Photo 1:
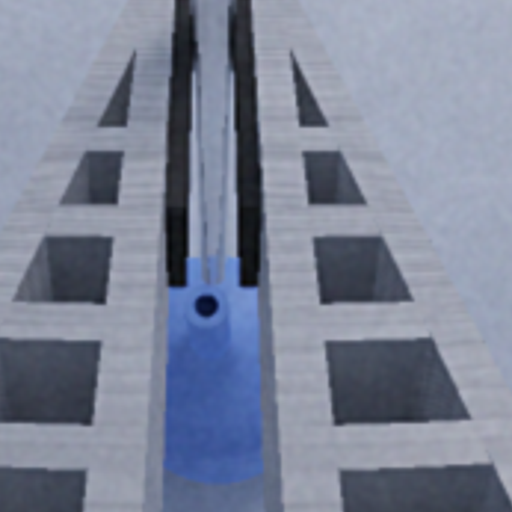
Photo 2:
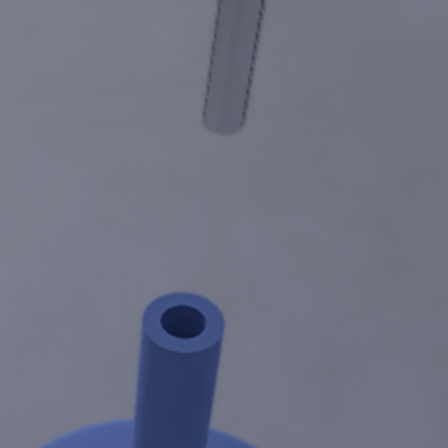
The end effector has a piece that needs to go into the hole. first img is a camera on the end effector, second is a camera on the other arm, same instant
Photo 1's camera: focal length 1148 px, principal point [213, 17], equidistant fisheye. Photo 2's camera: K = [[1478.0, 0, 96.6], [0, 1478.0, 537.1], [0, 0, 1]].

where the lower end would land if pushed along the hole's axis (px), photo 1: [216, 310]
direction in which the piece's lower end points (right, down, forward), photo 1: [0.00, 0.47, 0.88]
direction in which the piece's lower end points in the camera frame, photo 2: [-0.06, 0.60, 0.80]
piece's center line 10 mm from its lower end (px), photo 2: [236, 32]
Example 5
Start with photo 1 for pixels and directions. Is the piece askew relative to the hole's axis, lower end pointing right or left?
left
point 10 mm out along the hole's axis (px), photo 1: [204, 292]
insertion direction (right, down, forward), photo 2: [-0.03, 0.58, 0.81]
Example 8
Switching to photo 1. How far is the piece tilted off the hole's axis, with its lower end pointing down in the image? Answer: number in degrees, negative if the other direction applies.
-1
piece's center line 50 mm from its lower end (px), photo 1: [213, 180]
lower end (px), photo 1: [213, 274]
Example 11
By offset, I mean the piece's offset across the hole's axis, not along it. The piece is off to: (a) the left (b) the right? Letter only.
b
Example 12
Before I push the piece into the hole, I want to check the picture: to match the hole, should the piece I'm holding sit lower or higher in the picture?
higher
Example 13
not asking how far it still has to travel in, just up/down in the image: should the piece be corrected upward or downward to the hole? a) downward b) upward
b
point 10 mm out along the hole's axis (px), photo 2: [191, 256]
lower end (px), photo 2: [222, 120]
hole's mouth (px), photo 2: [183, 321]
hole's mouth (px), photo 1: [206, 305]
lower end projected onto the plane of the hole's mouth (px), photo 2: [198, 311]
